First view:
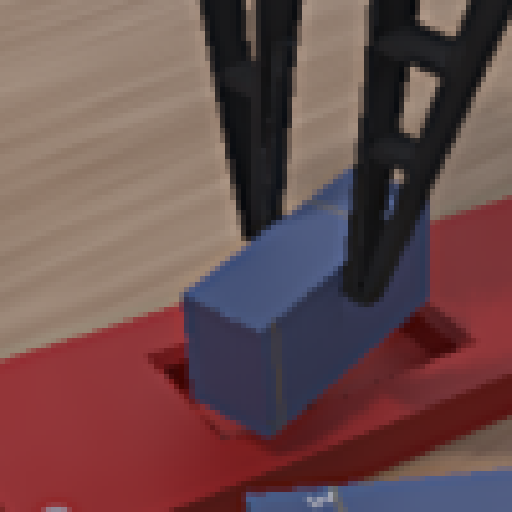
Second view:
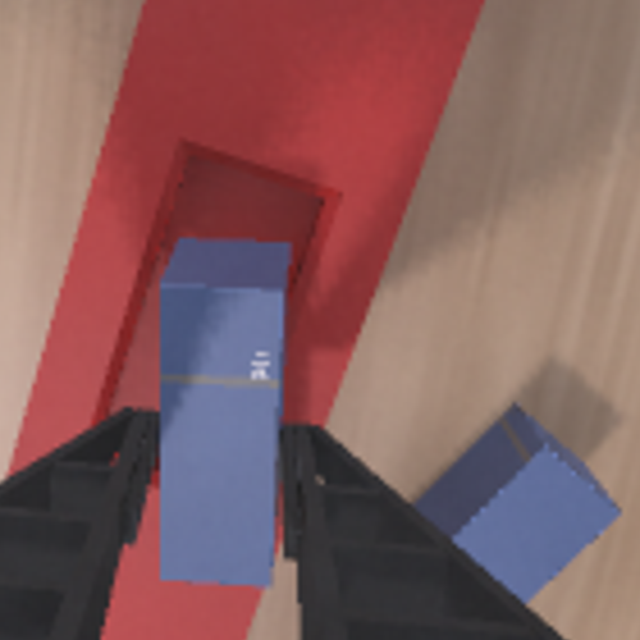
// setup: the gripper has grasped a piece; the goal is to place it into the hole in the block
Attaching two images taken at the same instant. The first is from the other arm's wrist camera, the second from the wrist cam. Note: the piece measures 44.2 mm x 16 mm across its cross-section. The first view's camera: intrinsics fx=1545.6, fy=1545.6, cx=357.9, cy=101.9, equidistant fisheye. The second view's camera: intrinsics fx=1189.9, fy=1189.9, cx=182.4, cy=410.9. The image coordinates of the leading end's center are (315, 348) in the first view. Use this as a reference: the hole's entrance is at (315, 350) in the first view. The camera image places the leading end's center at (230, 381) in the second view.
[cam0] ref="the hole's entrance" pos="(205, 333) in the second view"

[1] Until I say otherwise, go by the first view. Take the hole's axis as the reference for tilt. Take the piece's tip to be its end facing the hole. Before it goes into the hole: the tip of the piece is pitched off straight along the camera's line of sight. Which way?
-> Away from the lens
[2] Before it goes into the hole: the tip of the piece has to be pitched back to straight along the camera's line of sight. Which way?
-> Toward the lens
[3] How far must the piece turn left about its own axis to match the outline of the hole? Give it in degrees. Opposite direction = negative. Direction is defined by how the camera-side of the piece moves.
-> 17
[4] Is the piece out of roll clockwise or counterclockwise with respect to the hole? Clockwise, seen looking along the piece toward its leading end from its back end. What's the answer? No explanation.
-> counterclockwise
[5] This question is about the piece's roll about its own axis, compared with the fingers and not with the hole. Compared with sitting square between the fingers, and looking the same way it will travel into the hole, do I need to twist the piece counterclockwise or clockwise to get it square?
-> clockwise
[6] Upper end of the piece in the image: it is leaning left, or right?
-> left
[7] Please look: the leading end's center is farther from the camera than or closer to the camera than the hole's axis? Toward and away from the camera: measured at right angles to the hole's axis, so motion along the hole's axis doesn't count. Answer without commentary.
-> closer
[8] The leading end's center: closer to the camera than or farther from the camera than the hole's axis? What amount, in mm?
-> 7.3 mm closer
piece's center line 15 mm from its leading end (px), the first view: (312, 278)
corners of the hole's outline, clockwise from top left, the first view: (160, 359), (389, 280), (463, 340), (228, 430)
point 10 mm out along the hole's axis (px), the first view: (319, 303)
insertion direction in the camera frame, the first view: [-0.09, 0.88, 0.46]
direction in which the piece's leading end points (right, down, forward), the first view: [0.02, 0.86, 0.51]
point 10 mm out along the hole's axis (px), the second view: (203, 349)
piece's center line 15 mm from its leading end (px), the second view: (222, 422)
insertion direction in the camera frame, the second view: [0.06, -0.30, 0.95]
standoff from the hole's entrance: 5.8 mm
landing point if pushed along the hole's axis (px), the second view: (231, 371)
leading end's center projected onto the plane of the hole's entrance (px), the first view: (312, 375)
